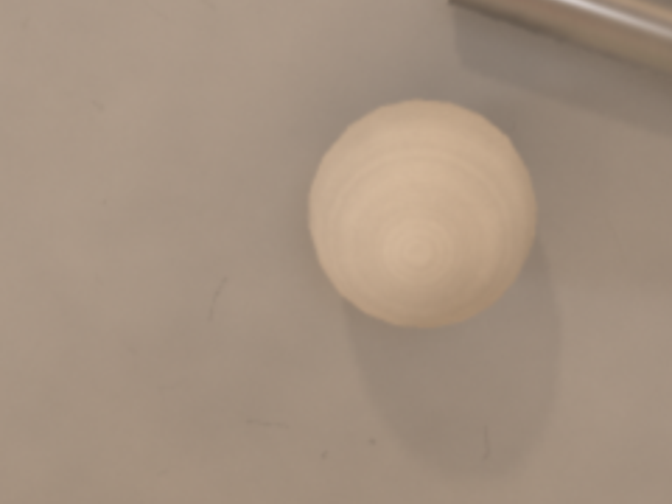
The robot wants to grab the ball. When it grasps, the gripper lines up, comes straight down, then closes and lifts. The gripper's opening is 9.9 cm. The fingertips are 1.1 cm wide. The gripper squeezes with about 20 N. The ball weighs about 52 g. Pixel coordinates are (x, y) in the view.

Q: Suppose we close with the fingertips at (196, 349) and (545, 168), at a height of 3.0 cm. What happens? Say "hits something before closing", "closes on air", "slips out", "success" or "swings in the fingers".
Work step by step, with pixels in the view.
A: Way in: clear.
The fingers overlap it by 2.5 cm from their tips.
Width at the pads: 5.4 cm
Once gripped, the pads press on it about 10° from head-on.
Weight: about 52 g
Center of mass: (423, 214), 0.3 cm horizontally from the middle of where it's gripped
The pads can hold that.
Answer: success
